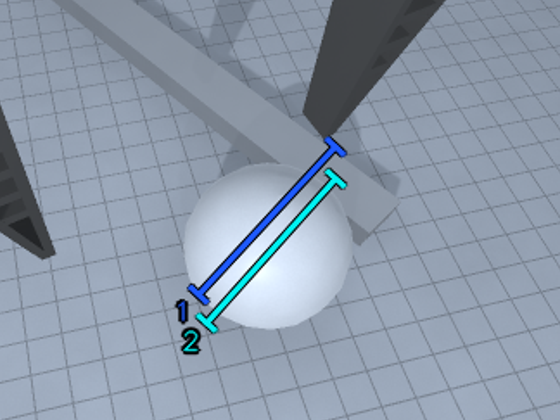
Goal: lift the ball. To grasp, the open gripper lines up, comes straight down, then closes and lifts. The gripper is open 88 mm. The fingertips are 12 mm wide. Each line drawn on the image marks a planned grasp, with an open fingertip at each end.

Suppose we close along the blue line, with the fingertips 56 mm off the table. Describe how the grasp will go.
It slips out of the fingers as they lift.
